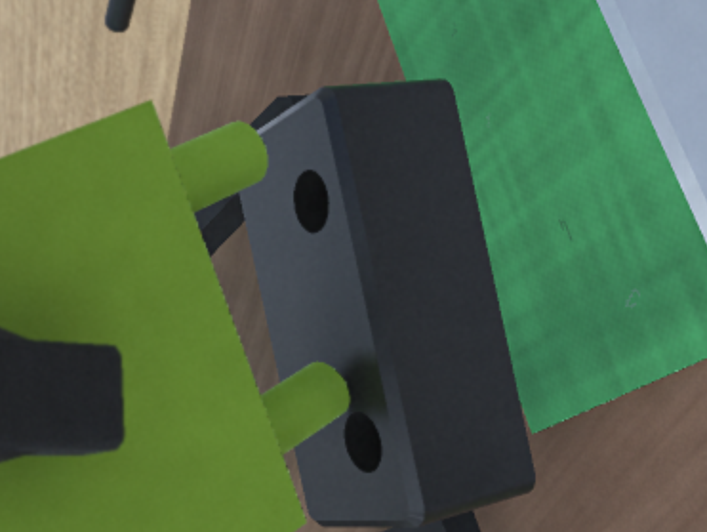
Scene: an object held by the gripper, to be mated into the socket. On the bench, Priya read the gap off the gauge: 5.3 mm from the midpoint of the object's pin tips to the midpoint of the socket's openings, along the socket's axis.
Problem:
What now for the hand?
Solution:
Swing the object's tail end 15° toward the top of the picture and 9° away from the viewer, pivoting on its leading end. Roll it 9° anticlockwise, as seen from its tail end. Shift the object 6.6 mm toward the bottom of the picture. Then guide it straight in.
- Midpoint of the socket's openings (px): (336, 322)
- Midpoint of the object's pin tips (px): (290, 272)
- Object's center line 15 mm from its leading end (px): (196, 324)
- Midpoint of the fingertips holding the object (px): (43, 415)
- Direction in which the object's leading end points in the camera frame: [0.71, -0.45, 0.54]
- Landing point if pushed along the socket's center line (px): (328, 266)
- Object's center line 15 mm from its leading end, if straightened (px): (175, 291)
